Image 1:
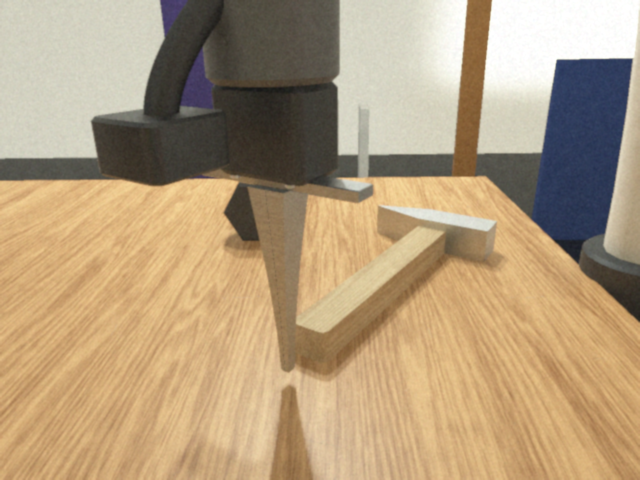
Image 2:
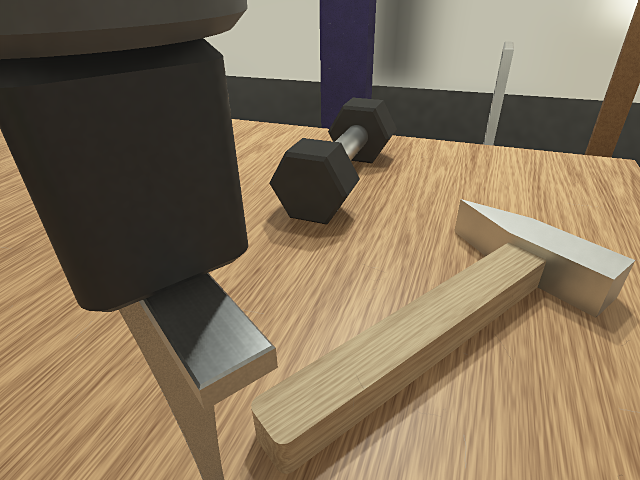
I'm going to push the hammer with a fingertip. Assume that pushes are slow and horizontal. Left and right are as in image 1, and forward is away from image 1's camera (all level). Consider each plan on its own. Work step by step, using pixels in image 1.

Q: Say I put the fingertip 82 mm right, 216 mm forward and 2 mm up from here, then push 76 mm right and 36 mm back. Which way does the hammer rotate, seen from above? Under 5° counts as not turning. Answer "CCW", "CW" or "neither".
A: Center of mass: (436, 235)
Path: (384, 231) to (471, 244)
Looking along the push, its line passes 3 mm left of the center of mass.
That leaves almost no lever to turn it.
Answer: neither

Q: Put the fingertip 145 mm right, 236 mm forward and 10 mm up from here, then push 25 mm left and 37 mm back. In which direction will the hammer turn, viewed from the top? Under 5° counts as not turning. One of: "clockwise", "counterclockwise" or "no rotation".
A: Center of mass: (436, 235)
Path: (444, 215) to (426, 229)
Looking along the push, its line passes 11 mm right of the center of mass.
Pushing on the right turns it counterclockwise.
Answer: counterclockwise

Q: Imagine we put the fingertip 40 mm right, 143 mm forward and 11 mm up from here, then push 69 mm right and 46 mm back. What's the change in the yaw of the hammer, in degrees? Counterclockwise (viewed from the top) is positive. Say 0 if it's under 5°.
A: Center of mass: (436, 235)
Path: (344, 254) to (438, 277)
Looking along the push, its line passes 89 mm right of the center of mass.
Pushing on the right turns it counterclockwise.
Answer: 30

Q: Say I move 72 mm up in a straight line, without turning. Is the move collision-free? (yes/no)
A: Path of the gripper's tip: (288, 369) to (282, 258)
Height above the table: 8 mm to 80 mm
Nothing is in the way.
Answer: yes

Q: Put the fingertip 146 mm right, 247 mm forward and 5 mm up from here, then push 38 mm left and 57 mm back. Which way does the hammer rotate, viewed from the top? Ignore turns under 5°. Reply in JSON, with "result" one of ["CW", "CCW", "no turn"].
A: Center of mass: (436, 235)
Path: (442, 216) to (415, 237)
Looking along the push, its line passes 16 mm right of the center of mass.
Pushing on the right turns it counterclockwise.
Answer: {"result": "CCW"}

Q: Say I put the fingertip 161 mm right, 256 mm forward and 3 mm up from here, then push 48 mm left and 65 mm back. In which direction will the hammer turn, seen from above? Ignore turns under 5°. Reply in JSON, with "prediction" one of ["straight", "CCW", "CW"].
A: Center of mass: (436, 235)
Path: (454, 215) to (421, 239)
Looking along the push, its line passes 11 mm right of the center of mass.
Pushing on the right turns it counterclockwise.
Answer: {"prediction": "CCW"}

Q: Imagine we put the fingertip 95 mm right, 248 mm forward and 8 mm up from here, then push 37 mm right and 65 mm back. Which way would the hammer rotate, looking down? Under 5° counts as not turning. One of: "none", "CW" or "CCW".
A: Center of mass: (436, 235)
Path: (392, 215) to (442, 238)
Looking along the push, its line passes 1 mm right of the center of mass.
The fingertip meets that side 47° from head-on, so it slides along it, and the force ends up right of the center of mass.
That turns it counterclockwise.
Answer: CCW
